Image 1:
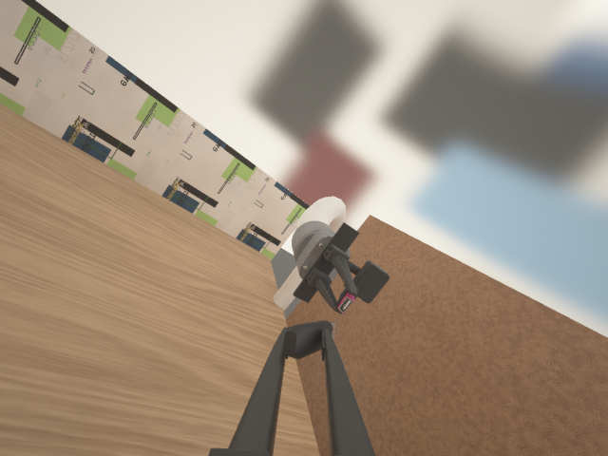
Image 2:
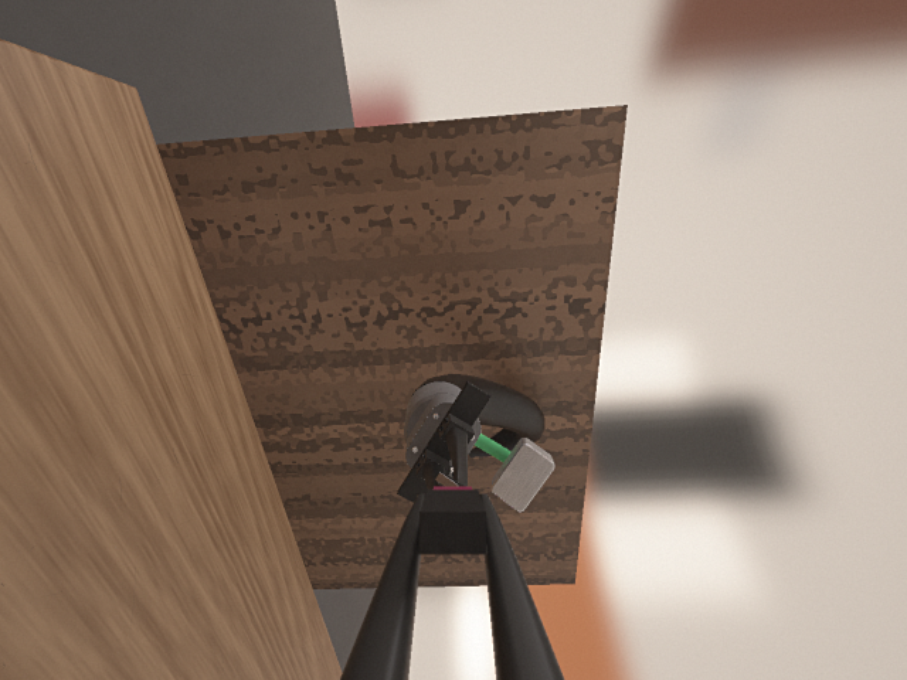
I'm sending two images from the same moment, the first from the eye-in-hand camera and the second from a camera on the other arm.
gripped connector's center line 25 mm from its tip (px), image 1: [315, 336]
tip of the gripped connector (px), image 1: [332, 331]
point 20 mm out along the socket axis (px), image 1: [343, 313]
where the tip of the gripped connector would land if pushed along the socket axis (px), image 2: [444, 505]
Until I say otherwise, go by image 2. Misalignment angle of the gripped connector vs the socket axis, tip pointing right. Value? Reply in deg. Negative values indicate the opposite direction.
-5.5
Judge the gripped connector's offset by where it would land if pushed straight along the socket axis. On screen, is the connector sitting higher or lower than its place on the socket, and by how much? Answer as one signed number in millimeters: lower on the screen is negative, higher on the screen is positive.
-3.2 mm
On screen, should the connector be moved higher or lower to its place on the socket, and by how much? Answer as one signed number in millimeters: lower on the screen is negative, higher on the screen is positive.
+3.2 mm
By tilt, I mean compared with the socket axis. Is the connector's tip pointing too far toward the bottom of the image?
No
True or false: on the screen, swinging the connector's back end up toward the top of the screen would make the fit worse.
False
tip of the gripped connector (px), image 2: [446, 482]
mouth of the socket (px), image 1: [345, 305]
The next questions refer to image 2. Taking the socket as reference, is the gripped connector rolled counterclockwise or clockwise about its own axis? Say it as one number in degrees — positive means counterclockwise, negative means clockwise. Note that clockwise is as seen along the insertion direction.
33.0
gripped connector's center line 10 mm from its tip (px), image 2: [448, 485]
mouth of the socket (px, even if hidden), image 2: [452, 496]
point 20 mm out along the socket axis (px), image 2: [452, 486]
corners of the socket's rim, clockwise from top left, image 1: [347, 297], [352, 301], [343, 312], [339, 308]
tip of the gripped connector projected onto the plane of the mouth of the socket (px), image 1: [340, 305]
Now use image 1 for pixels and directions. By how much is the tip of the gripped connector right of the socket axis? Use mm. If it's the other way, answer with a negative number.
-4.1
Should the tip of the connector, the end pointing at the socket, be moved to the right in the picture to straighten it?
No
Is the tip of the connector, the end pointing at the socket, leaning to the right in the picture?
Yes
